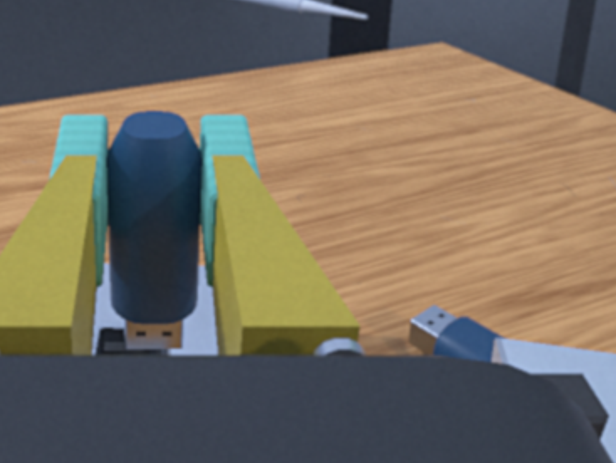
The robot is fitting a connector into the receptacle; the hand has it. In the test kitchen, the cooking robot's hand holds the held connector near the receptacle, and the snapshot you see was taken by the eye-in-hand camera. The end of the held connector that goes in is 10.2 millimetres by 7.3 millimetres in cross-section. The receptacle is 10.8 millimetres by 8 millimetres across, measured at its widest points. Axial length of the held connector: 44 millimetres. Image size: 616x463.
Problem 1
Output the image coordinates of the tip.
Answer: (153, 333)
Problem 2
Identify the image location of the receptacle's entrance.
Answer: (127, 343)
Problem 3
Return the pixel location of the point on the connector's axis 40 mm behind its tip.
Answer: (154, 143)
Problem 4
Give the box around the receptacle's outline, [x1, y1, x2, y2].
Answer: [94, 327, 158, 359]
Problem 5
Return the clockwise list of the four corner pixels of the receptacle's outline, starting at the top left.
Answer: (99, 327), (158, 328), (156, 359), (94, 357)
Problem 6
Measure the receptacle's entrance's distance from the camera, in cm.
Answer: 14.4 cm
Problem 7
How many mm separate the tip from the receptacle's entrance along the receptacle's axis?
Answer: 1.7 mm
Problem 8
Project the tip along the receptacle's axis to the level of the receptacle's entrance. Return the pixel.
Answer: (154, 341)
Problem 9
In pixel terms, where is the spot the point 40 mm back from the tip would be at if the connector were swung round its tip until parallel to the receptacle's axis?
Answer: (151, 128)
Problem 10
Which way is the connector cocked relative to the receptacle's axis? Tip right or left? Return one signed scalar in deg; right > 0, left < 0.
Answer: 0
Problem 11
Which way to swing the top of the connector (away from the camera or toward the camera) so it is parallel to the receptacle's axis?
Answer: away
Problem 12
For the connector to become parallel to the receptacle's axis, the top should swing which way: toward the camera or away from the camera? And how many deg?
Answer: away, 7°
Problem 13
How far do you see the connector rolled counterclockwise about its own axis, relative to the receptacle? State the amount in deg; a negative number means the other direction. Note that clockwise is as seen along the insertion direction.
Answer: 3
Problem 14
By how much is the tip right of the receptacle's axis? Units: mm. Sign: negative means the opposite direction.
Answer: 4.8
